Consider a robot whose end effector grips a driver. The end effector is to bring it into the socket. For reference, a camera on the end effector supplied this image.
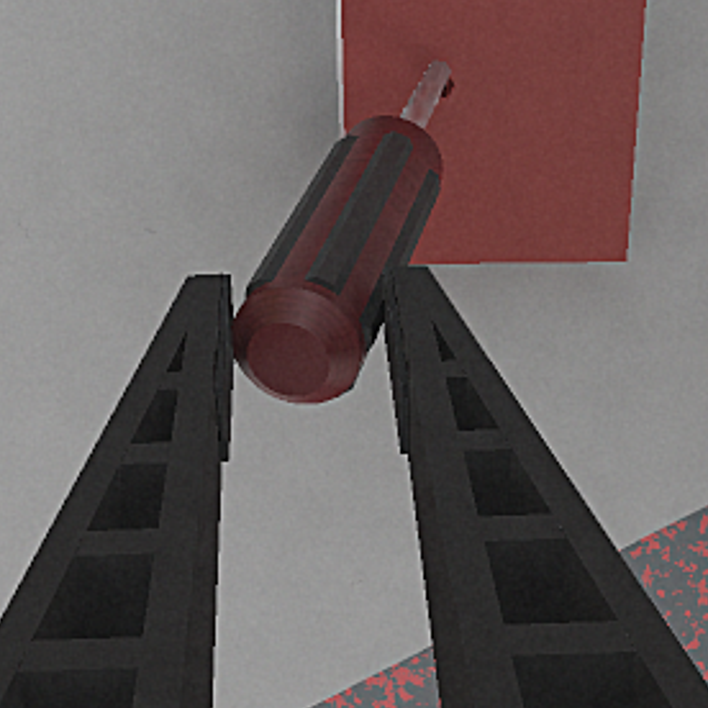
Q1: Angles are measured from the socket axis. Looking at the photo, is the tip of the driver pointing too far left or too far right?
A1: It's pointing too far right.

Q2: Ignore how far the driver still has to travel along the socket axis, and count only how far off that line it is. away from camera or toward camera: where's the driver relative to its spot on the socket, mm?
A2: toward camera, 3 mm

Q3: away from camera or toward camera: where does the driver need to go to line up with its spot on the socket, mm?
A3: away from camera, 3 mm
